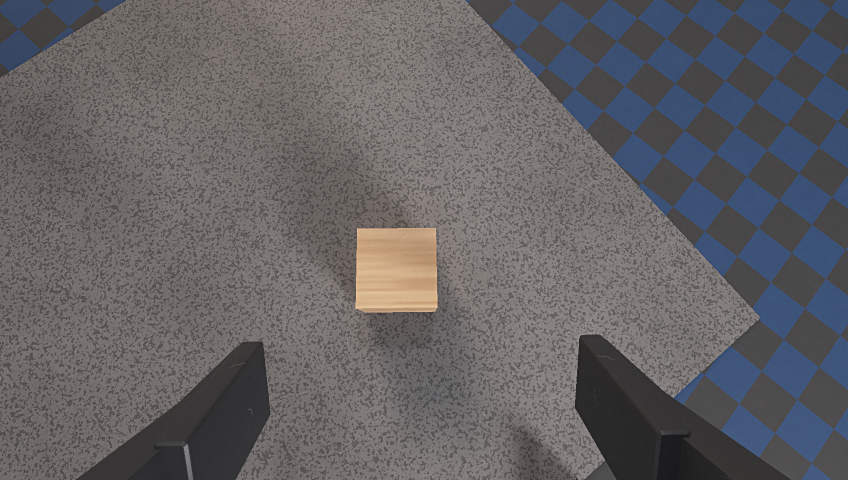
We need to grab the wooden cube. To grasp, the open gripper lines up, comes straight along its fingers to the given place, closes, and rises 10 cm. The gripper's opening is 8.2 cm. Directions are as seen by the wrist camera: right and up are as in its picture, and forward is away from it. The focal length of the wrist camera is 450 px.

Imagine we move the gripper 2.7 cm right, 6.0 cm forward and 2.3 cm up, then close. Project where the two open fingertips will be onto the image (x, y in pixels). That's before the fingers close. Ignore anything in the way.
[387, 275] and [592, 271]

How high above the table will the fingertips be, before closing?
0.9 cm

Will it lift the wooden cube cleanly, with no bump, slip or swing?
No.

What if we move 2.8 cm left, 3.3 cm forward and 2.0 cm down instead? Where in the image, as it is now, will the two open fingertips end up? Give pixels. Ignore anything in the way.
[218, 407] and [460, 402]

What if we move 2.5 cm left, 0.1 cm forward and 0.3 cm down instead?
[174, 387] and [481, 381]

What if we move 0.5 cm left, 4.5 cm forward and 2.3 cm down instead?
[295, 404] and [520, 399]

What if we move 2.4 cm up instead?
[267, 289] and [576, 283]

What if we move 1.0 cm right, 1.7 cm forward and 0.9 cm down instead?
[318, 391] and [589, 385]

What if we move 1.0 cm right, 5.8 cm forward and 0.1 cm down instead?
[345, 334] and [553, 330]
